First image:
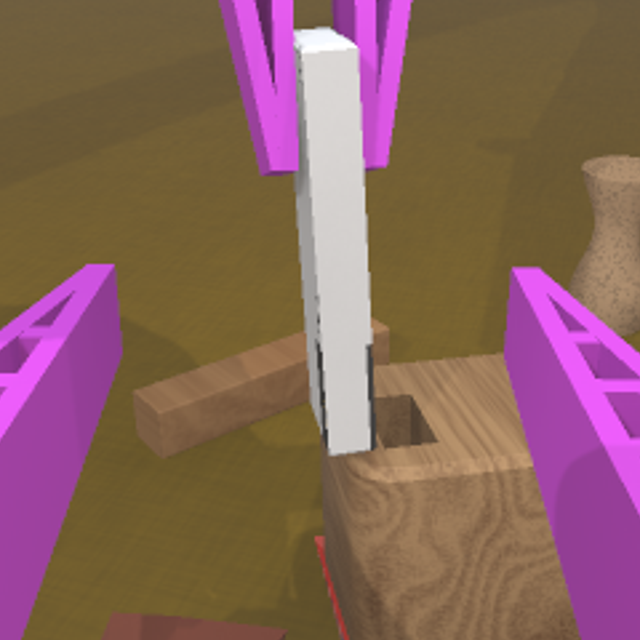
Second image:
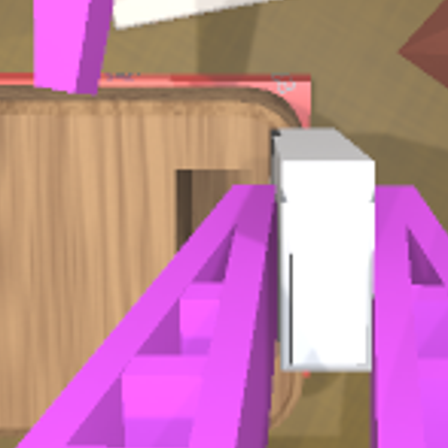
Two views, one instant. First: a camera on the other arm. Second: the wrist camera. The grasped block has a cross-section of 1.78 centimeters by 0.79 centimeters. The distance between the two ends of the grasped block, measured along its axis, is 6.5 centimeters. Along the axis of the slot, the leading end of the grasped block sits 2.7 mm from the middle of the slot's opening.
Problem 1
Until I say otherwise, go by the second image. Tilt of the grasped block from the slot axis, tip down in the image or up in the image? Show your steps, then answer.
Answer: Tip at (301, 199)
50 mm back along its center line: (320, 247)
If it were straight, that would be at (301, 264)
The difference has a component of 16.6 px up in the image
At about 10.53 px/mm, that's 16.6 / 10.53 = 1.6 mm
Its tail end leans asin(1.6 / 50) = 2° that way, so its tip points down in the image
=> down
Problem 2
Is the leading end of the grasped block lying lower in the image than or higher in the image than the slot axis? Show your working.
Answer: Tip at (301, 199), slot at (213, 245)
Gap along the axis ≈ 2.7 mm
Pushed straight in, it lands at (302, 197)
Its miss has a component of 48.3 px up in the image
Scale that way ≈ 7.82 px/mm
Offset = 48.3 / 7.82 = 6.2 mm
=> higher
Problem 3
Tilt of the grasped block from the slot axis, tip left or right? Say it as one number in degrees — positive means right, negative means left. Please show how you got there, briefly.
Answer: Tip at (301, 199)
50 mm back along its center line: (320, 247)
If it were straight, that would be at (301, 264)
The difference has a component of 19.4 px right
At about 10.74 px/mm, that's 19.4 / 10.74 = 1.8 mm
Its tail end leans asin(1.8 / 50) = 2° that way, so its tip points left
=> -2
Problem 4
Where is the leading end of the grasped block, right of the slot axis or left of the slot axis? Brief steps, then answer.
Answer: Tip at (301, 199), slot at (213, 245)
Gap along the axis ≈ 2.7 mm
Pushed straight in, it lands at (302, 197)
Its miss has a component of 88.6 px right
Scale that way ≈ 7.95 px/mm
Offset = 88.6 / 7.95 = 11.1 mm
=> right
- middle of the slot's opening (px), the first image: (398, 420)
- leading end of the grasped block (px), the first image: (342, 428)
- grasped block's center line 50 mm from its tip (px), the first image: (324, 137)
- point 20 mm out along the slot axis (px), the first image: (397, 314)
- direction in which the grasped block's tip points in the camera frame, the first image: [0.06, 0.91, 0.40]
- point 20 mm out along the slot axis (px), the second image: (203, 271)
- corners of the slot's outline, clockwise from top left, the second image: (175, 168), (251, 169), (251, 321), (176, 321)
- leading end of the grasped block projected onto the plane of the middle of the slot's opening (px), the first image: (343, 443)
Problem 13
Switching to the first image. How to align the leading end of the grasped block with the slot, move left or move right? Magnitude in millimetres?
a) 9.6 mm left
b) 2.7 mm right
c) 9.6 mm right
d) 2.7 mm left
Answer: c
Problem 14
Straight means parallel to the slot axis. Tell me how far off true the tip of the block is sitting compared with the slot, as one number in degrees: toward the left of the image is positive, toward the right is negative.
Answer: -2°
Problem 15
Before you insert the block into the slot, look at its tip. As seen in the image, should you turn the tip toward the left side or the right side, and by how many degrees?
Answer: The left side, 2 degrees
